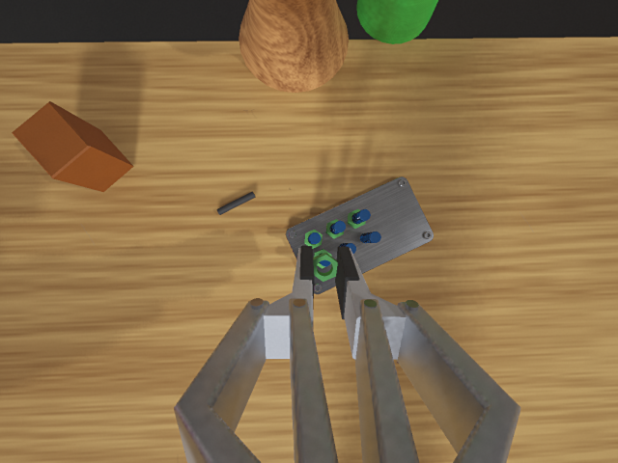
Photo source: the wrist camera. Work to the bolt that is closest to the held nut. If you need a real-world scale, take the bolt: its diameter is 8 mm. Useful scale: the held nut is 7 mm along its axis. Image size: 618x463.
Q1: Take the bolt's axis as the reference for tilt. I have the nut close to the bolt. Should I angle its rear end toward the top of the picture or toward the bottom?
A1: Top
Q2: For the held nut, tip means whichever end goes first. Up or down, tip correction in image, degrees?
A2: Down 9°
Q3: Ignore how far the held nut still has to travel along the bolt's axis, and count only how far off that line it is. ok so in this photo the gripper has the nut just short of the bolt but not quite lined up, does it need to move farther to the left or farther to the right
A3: farther to the right
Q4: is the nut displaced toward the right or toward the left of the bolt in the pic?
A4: toward the left
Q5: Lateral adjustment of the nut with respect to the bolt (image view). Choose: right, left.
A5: Right
